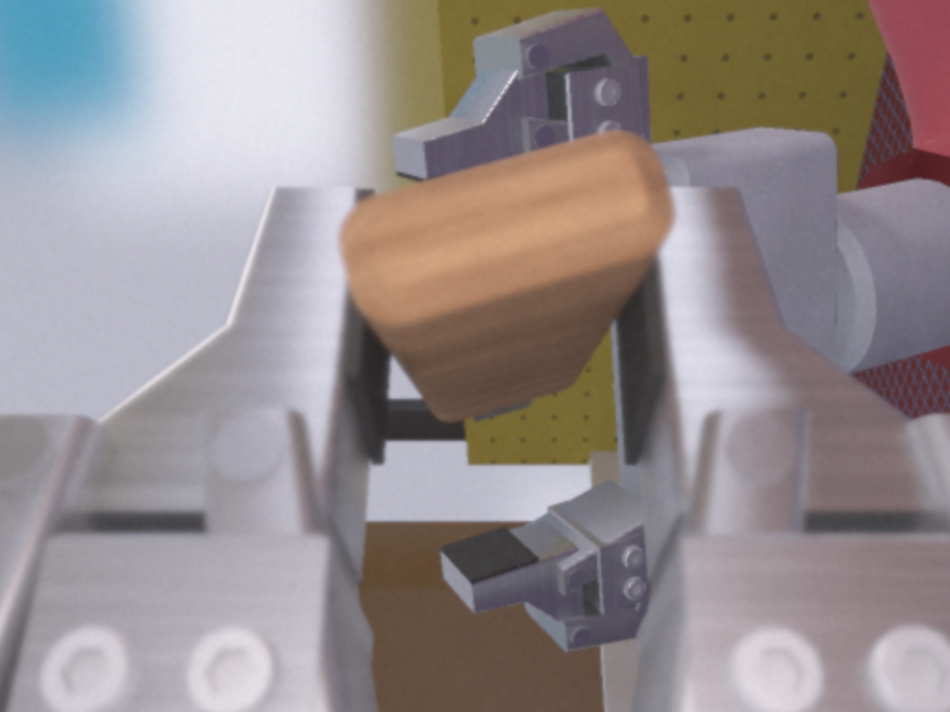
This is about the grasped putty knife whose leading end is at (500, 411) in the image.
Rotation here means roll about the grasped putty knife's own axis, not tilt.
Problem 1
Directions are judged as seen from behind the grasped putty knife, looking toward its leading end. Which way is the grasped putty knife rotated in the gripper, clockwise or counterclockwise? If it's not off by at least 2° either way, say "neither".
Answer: counterclockwise
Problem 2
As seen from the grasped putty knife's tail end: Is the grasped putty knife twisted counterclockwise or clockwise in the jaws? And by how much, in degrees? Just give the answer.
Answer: 16° counterclockwise
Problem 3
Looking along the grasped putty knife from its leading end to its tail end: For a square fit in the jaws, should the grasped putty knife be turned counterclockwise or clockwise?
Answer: counterclockwise
